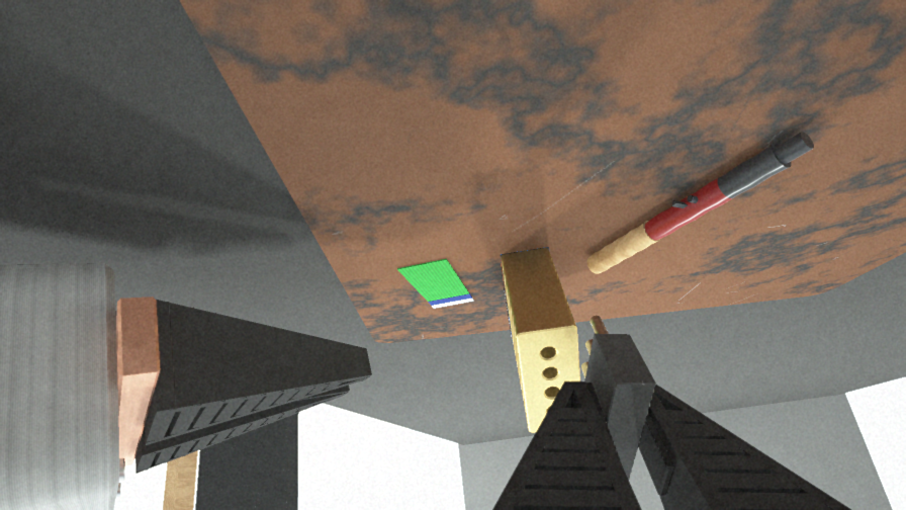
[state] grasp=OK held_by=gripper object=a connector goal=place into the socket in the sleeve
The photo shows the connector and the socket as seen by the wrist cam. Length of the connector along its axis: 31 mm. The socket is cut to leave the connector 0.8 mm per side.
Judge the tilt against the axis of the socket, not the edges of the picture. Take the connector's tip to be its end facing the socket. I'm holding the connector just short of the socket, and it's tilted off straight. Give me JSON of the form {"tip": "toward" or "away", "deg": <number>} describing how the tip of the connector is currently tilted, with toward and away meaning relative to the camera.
{"tip": "away", "deg": 2}
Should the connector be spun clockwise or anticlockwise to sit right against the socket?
anticlockwise
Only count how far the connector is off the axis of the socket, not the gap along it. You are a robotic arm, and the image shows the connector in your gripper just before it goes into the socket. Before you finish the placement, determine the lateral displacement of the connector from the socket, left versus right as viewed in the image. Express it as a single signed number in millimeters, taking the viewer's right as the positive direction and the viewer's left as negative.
+12.8 mm
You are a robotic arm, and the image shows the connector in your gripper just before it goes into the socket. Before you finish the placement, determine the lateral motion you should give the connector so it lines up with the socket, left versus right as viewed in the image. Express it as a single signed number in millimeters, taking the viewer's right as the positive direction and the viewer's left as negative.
-12.8 mm
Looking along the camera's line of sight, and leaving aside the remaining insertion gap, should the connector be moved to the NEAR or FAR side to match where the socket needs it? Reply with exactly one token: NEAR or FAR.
FAR
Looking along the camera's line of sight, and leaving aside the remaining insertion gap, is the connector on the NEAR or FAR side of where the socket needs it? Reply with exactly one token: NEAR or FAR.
NEAR
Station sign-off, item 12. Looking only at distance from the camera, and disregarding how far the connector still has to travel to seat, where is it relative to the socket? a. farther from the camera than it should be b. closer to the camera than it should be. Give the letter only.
b
